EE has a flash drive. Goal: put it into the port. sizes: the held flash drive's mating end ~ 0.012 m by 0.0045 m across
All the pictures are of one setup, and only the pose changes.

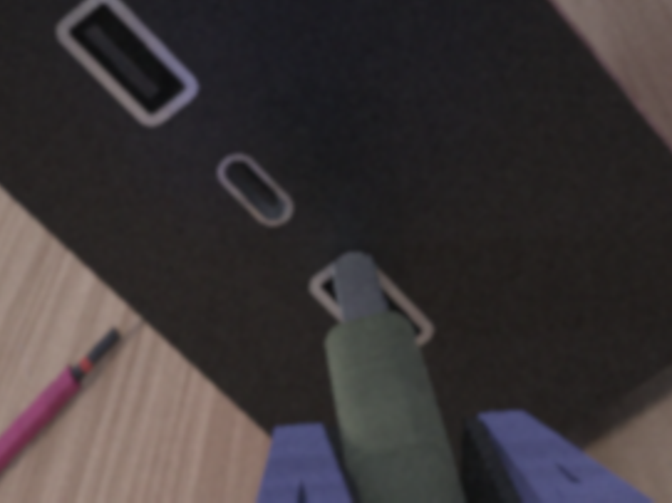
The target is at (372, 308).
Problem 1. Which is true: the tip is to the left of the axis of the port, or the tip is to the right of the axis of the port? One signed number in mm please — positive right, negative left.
-1
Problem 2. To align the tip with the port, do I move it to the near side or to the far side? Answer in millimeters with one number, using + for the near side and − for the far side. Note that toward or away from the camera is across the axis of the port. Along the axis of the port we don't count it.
-2
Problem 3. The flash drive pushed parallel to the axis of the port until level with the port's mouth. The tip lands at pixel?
(363, 298)

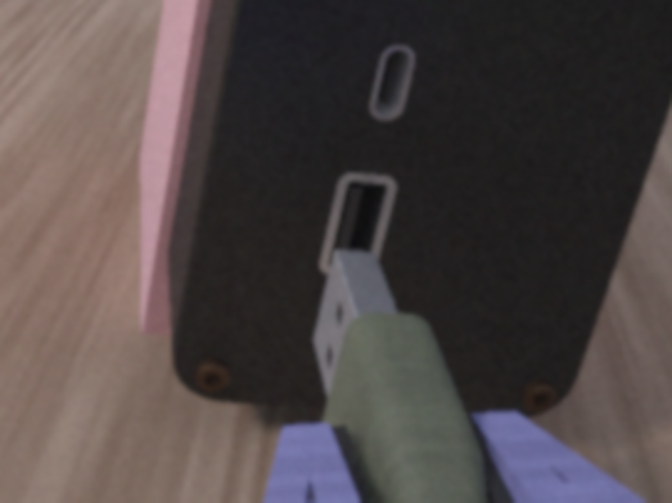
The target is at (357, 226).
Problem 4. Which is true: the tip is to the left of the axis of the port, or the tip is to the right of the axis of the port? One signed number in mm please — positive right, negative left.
-4
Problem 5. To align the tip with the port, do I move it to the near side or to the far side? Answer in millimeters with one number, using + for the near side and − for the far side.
-3
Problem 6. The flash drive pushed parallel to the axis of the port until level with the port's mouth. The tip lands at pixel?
(319, 215)

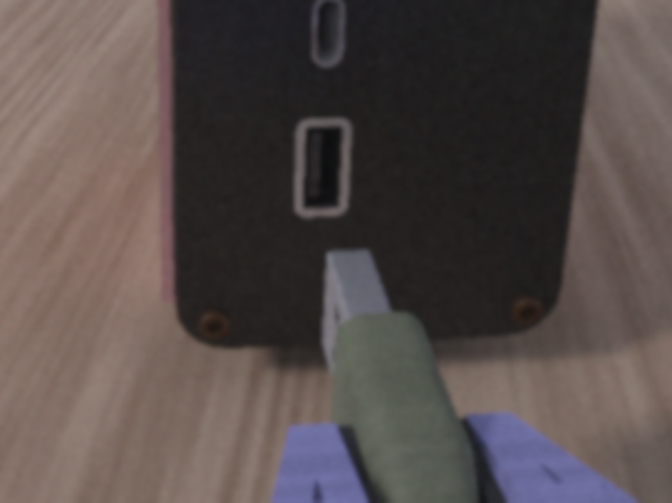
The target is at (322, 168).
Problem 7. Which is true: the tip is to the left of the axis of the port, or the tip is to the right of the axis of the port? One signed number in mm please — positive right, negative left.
-2
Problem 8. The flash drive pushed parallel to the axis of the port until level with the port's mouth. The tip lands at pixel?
(307, 169)

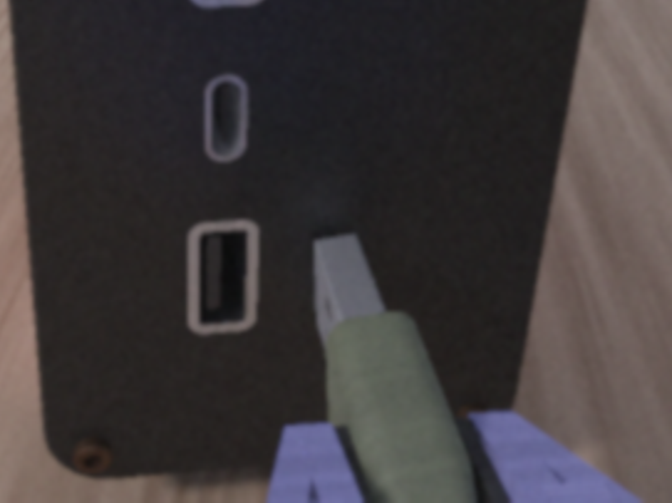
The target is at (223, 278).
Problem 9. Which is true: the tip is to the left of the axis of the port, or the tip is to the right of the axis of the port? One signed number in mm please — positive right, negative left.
12
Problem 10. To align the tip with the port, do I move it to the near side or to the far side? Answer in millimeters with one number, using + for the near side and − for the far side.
3
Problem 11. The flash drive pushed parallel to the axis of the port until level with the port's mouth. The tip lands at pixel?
(334, 273)
